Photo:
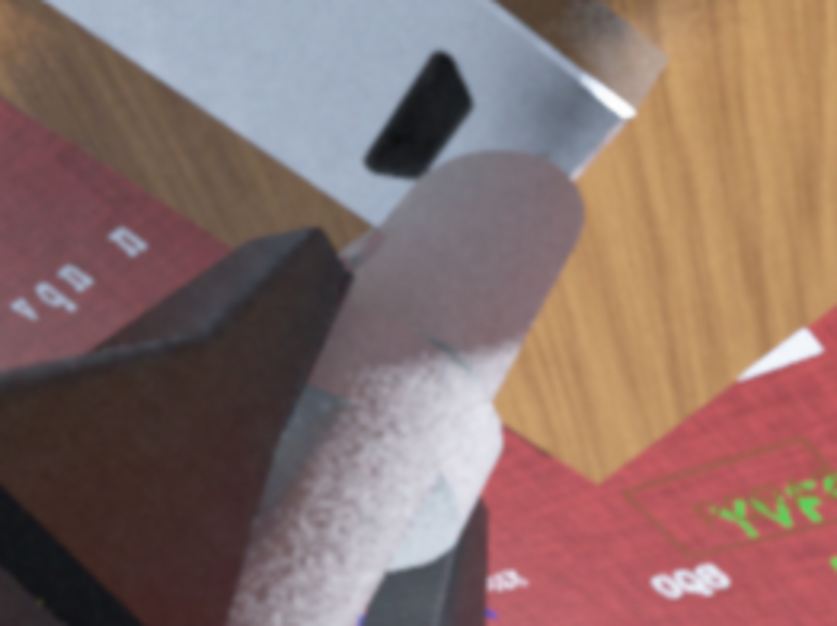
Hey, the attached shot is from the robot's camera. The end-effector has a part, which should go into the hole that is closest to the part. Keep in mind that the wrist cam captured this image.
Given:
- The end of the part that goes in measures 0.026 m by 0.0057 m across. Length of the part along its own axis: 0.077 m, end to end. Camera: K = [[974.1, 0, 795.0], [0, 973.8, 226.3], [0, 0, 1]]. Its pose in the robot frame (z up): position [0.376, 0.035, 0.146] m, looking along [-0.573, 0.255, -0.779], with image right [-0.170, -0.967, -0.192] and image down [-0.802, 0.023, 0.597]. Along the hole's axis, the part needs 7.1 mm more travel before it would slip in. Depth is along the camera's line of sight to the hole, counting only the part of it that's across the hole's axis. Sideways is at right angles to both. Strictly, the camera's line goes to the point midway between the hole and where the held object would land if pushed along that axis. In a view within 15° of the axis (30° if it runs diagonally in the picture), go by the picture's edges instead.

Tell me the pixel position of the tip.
(512,188)

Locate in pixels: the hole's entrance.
(421,126)

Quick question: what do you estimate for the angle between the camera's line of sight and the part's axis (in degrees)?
43

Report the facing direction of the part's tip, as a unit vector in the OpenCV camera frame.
[0.16, -0.60, 0.78]

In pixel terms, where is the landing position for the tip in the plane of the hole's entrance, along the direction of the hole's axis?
(532,161)

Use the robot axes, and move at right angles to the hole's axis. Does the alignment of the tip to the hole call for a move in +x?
yes

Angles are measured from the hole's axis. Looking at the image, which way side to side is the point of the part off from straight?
Left

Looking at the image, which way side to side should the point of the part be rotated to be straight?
Right

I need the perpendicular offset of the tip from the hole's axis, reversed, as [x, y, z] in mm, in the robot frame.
[7.0, 15.9, 0.0]

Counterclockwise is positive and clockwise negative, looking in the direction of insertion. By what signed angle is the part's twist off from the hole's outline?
-13°

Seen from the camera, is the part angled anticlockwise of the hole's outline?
No

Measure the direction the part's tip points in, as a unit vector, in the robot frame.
[0.01, 0.03, -1.00]

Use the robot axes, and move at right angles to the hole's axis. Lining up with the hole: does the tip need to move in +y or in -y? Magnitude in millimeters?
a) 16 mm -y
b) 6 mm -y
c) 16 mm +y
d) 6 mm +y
c
